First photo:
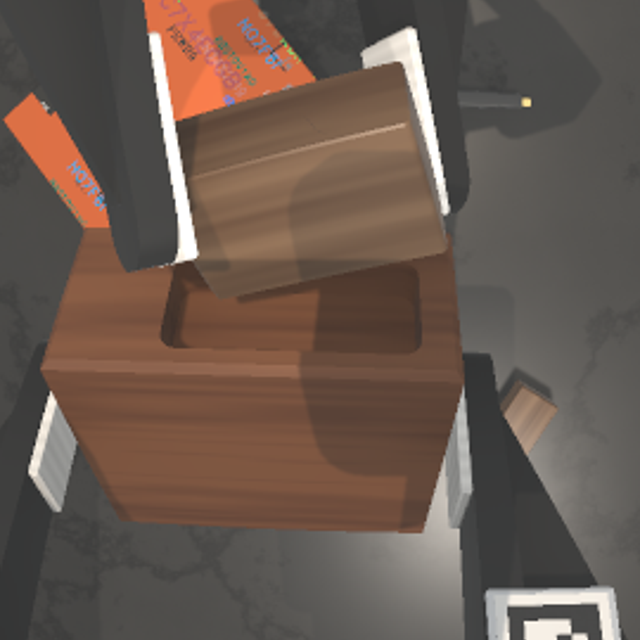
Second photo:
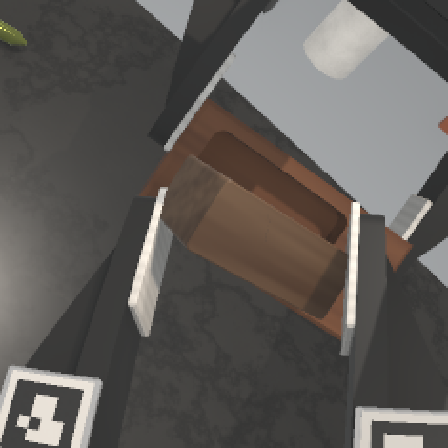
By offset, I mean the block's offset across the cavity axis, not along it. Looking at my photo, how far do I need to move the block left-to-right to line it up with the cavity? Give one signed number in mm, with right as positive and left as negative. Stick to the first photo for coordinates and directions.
-5.3 mm

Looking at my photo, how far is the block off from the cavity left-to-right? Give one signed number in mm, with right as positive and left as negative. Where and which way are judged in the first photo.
+5.3 mm

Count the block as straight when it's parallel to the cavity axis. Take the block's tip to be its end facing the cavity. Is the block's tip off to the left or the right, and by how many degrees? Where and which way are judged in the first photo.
The right, 18.0°

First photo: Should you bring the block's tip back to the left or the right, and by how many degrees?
The left, 18.0°

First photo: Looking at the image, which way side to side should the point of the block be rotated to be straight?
Left

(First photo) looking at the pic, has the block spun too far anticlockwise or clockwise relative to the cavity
anticlockwise

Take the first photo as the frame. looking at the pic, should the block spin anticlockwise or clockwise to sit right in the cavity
clockwise

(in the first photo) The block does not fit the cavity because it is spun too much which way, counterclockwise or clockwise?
counterclockwise

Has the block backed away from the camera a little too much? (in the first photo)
Yes

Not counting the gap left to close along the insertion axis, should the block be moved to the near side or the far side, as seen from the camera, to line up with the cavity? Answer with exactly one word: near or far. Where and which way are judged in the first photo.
near

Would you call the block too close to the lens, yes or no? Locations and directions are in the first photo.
No

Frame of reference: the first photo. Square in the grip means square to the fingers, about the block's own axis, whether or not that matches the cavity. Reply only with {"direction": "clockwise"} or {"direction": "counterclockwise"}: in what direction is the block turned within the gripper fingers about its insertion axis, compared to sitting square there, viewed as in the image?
{"direction": "clockwise"}

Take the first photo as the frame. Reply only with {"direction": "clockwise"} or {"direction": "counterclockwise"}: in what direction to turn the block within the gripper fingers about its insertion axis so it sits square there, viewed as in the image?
{"direction": "counterclockwise"}
